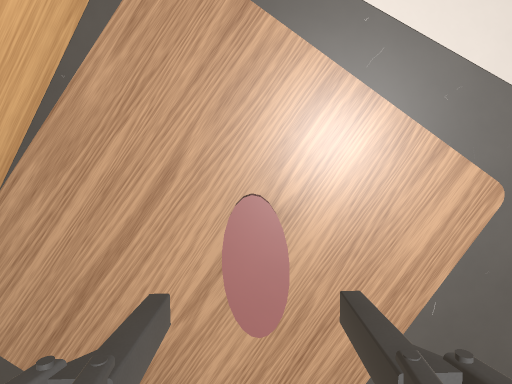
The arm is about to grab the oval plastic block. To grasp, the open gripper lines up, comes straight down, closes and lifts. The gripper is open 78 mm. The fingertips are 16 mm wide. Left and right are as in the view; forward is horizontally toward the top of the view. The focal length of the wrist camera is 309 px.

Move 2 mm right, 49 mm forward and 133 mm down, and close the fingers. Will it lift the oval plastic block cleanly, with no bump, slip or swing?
No

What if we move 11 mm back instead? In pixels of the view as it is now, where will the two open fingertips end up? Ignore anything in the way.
(170, 333) and (339, 330)
